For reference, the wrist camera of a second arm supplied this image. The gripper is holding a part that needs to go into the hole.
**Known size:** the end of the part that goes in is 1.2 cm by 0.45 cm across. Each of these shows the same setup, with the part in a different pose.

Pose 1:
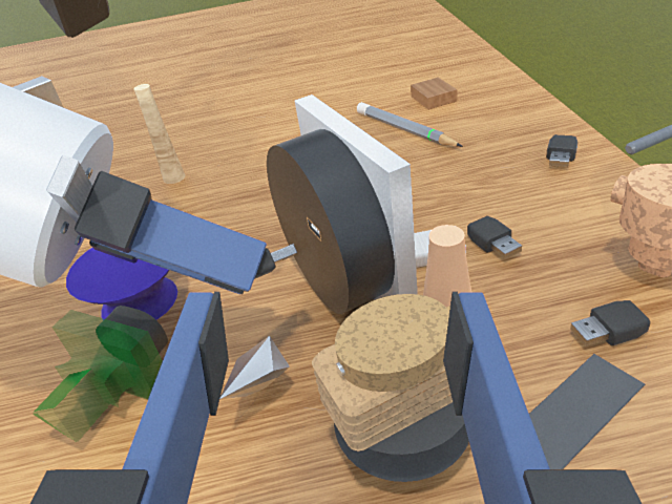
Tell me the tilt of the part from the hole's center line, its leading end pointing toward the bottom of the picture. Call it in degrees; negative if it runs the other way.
0.5

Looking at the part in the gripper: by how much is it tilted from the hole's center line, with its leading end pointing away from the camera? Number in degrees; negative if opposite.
-0.7

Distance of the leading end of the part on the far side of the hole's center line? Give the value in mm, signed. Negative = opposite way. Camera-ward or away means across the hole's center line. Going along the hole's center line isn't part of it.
4.8

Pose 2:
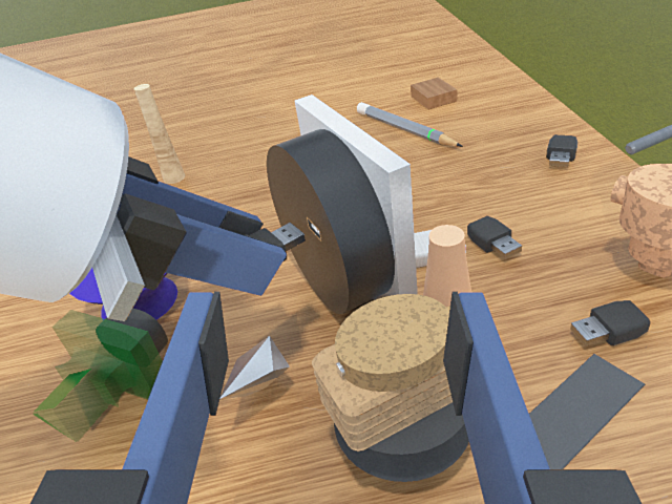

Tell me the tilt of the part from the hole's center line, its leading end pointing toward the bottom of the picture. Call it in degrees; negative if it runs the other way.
-5.3

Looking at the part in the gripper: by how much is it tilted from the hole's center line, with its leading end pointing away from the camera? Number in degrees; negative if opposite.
6.5

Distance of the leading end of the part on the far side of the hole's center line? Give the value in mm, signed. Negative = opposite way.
-1.3

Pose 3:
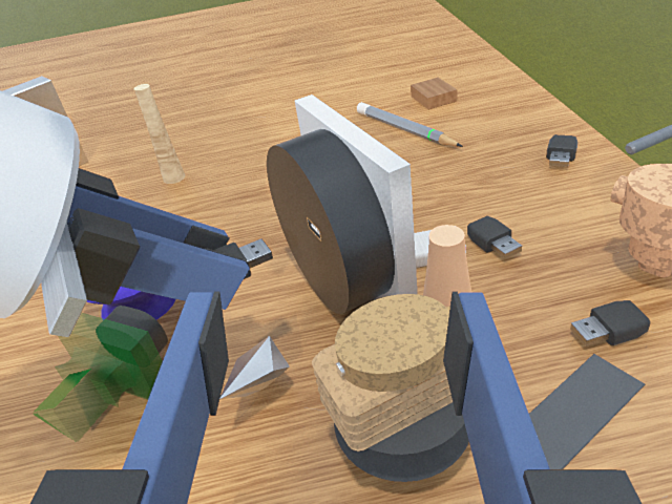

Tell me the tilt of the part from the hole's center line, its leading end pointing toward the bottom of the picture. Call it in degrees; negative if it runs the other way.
0.0

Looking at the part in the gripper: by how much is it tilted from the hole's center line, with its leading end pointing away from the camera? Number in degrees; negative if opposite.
0.0

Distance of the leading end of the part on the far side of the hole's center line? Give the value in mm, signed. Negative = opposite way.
0.0

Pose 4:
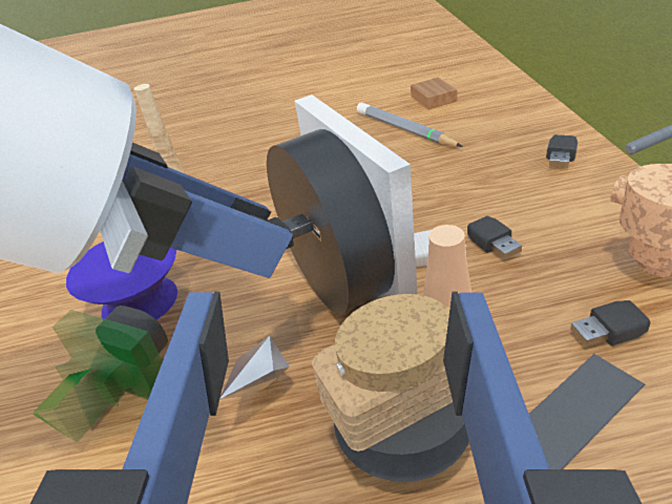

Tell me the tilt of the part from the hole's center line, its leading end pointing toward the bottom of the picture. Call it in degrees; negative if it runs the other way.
0.3

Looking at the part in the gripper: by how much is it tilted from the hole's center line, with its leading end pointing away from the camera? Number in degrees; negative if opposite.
1.7

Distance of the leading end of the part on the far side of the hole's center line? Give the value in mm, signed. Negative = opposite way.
-0.5

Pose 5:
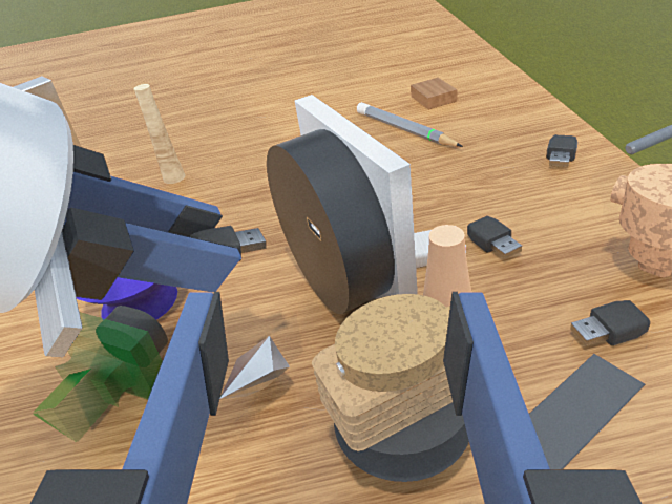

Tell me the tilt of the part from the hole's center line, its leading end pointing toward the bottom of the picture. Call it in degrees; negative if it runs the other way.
11.7

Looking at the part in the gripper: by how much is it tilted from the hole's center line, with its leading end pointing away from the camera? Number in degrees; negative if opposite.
1.8

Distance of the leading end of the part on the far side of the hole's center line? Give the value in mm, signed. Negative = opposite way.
0.7

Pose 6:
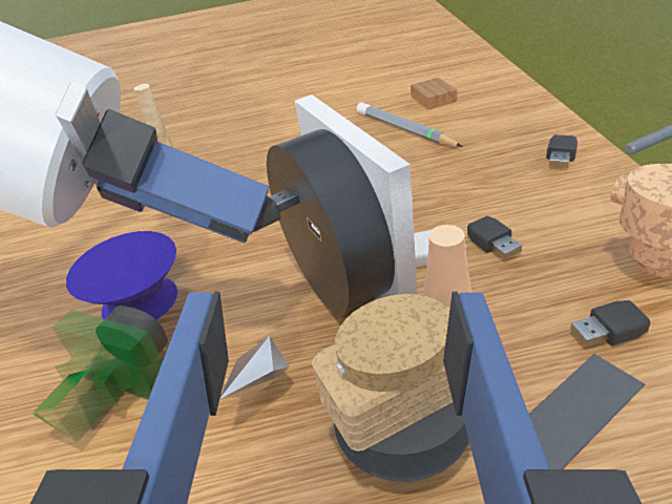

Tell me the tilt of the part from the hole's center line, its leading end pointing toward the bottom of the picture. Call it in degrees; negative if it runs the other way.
-3.5

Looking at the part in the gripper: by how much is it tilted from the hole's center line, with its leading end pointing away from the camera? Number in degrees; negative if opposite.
0.7

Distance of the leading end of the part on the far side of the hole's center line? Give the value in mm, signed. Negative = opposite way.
8.6

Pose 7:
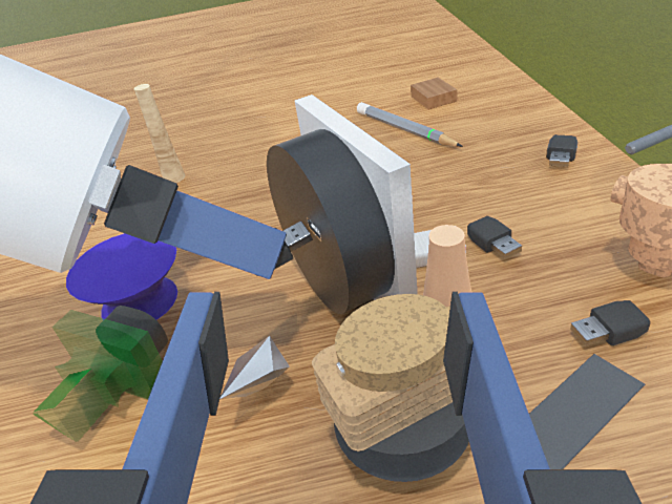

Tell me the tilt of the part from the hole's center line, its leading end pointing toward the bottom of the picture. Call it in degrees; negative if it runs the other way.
-6.3

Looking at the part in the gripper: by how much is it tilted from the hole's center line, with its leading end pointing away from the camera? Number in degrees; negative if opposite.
-10.4

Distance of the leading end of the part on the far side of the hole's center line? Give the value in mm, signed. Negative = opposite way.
5.3

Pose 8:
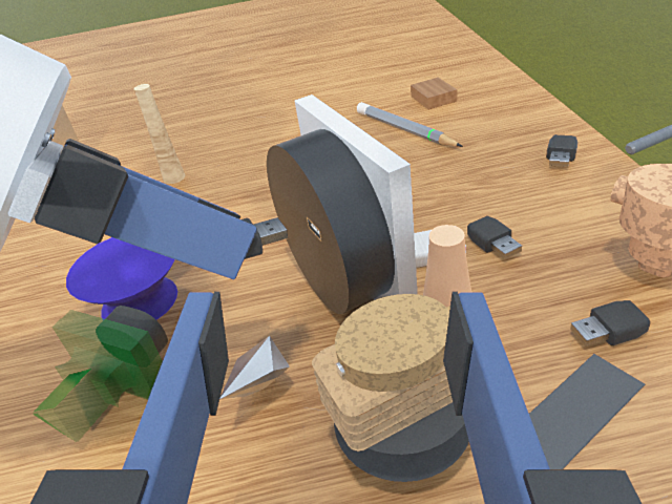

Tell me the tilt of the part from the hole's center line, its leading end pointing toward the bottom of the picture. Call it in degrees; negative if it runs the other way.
6.1

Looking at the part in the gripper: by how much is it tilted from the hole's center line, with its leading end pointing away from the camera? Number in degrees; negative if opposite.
0.5

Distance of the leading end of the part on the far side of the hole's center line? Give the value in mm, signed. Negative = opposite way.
-20.3
